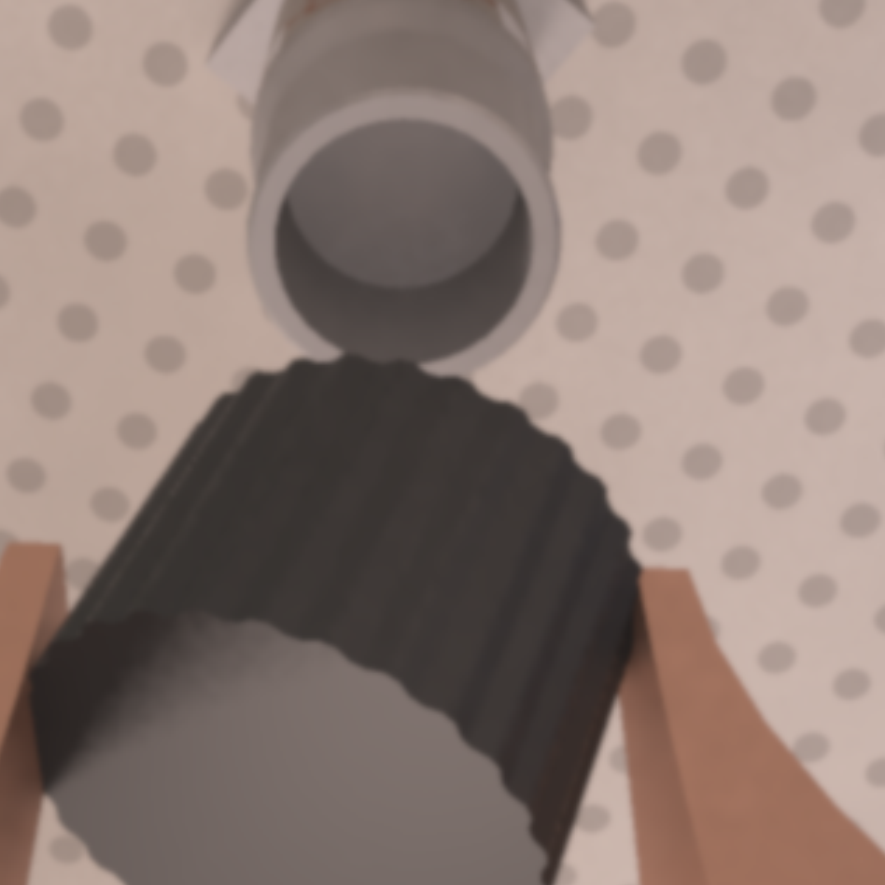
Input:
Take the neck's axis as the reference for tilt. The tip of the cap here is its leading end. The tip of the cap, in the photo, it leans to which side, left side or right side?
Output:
right
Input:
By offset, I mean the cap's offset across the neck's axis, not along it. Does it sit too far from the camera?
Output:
Yes.
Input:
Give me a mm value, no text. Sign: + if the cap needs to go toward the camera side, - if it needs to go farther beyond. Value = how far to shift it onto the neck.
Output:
8.5
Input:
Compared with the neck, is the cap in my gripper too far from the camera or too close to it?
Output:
It's too far from the camera.
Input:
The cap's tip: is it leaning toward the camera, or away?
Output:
toward
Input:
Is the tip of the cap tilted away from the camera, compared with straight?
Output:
No
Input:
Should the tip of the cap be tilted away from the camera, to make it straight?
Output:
Yes
